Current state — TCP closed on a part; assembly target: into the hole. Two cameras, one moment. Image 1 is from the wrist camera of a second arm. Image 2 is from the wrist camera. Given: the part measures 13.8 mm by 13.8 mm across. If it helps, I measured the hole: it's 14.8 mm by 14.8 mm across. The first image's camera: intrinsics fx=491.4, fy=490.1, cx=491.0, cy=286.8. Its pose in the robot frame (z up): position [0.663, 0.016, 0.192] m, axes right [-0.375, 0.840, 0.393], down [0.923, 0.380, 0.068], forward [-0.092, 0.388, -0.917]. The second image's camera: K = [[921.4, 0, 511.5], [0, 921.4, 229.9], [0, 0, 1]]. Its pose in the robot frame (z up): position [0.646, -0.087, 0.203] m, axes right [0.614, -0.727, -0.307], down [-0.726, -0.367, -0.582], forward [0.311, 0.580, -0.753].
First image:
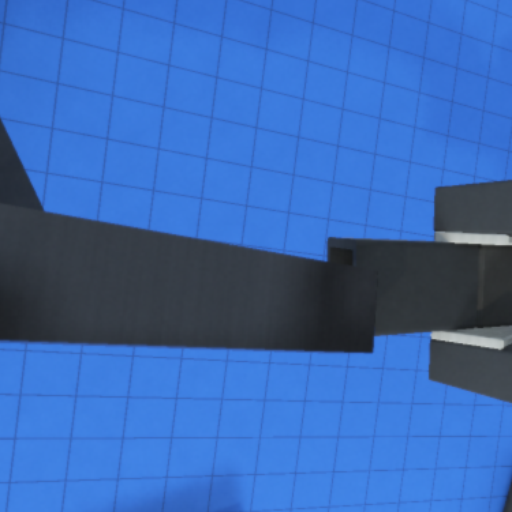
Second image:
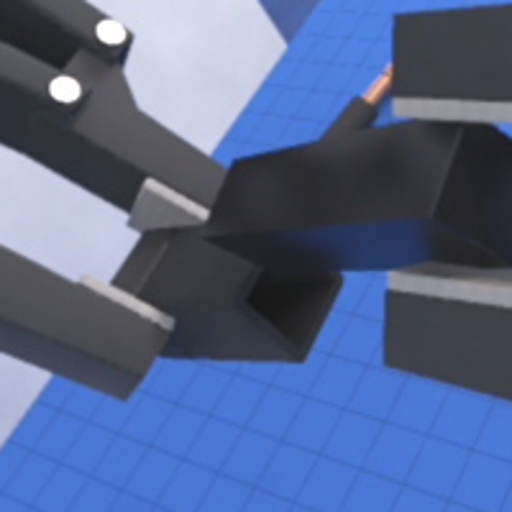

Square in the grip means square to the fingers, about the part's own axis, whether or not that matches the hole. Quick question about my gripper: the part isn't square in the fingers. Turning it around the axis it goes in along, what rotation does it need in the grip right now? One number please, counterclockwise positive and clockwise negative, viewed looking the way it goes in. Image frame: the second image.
28°

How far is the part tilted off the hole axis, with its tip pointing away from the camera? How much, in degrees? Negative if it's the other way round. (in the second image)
15

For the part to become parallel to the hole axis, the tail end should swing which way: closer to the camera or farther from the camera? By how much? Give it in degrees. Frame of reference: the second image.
15° farther

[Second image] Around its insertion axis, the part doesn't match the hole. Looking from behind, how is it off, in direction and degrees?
Counter-clockwise by 12°

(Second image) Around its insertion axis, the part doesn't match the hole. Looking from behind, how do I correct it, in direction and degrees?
Clockwise by 12°

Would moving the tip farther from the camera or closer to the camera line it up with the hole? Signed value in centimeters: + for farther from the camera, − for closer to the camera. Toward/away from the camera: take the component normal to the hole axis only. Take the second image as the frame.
0.99

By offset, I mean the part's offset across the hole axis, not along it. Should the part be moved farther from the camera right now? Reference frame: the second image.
Yes

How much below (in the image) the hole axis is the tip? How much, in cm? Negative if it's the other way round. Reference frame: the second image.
-1.27

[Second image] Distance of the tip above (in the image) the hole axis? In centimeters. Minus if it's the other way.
1.27
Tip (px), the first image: (354, 313)
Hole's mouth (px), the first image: (340, 284)
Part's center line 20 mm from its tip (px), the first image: (232, 301)
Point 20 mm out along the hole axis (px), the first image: (229, 286)
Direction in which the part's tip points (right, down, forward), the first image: [0.68, 0.13, 0.72]
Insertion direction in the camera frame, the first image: [0.83, -0.02, 0.56]
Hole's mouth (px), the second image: (292, 290)
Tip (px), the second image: (252, 216)
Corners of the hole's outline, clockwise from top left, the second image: (284, 229), (335, 280), (300, 349), (244, 301)
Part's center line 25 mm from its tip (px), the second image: (332, 207)
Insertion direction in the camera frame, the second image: [-0.83, 0.06, 0.55]
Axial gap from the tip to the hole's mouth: 0.24 cm
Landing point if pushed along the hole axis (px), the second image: (242, 217)
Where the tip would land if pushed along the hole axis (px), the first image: (367, 313)
